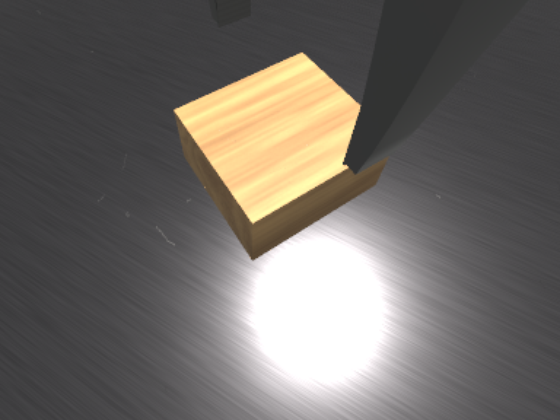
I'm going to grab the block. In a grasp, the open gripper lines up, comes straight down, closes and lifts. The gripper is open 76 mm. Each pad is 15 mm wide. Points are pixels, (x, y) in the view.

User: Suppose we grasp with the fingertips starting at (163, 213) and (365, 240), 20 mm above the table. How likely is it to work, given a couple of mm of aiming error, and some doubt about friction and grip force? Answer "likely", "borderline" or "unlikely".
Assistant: unlikely
